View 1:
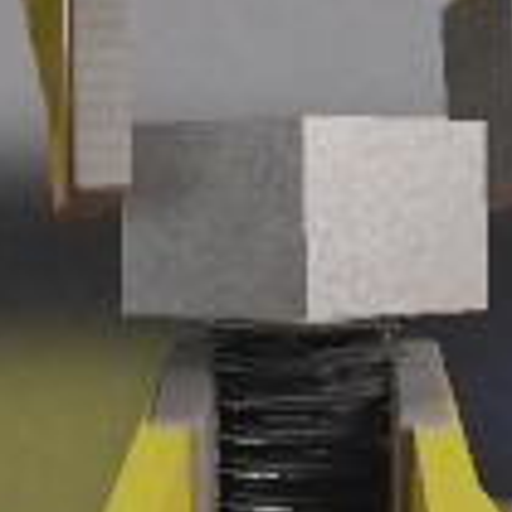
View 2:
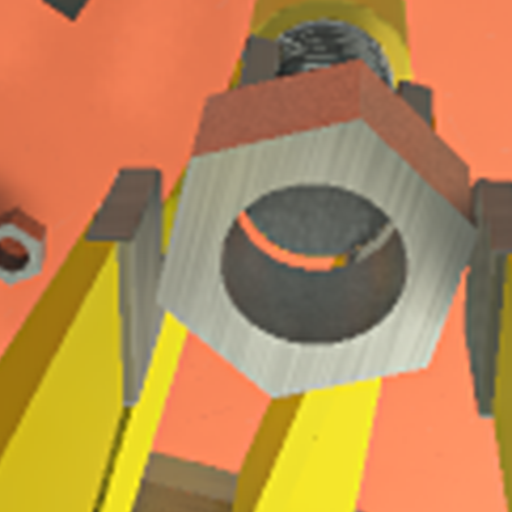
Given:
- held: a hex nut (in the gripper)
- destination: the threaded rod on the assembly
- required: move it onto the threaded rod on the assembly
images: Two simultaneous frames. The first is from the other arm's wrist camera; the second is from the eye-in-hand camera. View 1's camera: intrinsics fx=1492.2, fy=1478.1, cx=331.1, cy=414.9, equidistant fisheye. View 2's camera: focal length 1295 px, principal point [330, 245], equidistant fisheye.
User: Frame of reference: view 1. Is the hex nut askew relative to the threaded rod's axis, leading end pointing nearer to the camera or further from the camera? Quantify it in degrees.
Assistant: 1° nearer

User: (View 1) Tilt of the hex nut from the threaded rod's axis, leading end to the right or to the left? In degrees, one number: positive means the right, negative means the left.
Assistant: 0
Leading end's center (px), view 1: [303, 306]
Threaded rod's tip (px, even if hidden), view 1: [302, 309]
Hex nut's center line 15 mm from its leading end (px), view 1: [302, 174]
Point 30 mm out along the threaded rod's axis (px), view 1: [300, 46]
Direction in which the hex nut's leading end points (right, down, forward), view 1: [0.01, 0.99, 0.14]
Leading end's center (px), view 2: [318, 195]
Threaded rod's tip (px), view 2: [318, 192]
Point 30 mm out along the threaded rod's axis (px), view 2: [311, 305]
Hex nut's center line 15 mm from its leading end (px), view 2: [315, 247]
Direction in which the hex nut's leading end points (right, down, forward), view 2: [0.02, -0.50, 0.87]
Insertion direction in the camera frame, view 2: [0.02, -0.50, 0.86]
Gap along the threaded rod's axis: 0.4 mm
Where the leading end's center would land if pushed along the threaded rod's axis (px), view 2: [318, 194]
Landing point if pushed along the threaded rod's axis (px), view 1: [303, 309]
